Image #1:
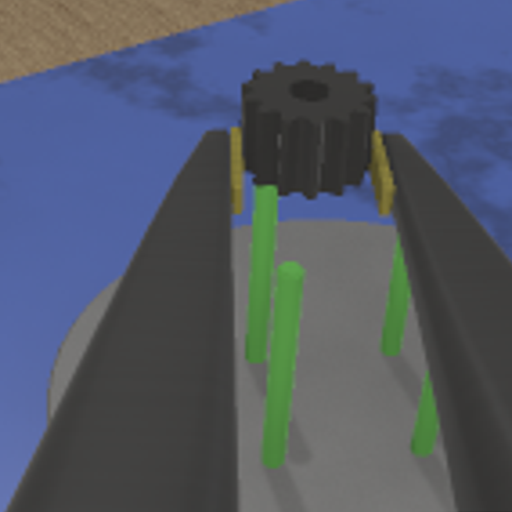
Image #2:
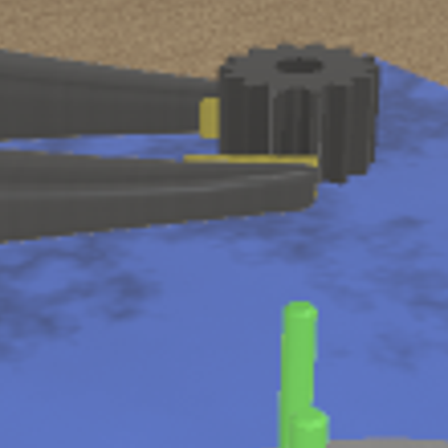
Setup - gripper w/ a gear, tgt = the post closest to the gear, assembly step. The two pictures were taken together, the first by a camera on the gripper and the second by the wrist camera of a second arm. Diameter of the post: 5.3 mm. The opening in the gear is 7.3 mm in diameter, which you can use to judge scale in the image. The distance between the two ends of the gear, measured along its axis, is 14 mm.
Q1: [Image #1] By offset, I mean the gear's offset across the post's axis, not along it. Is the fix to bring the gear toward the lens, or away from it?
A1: Away from the lens, 1.4 mm.
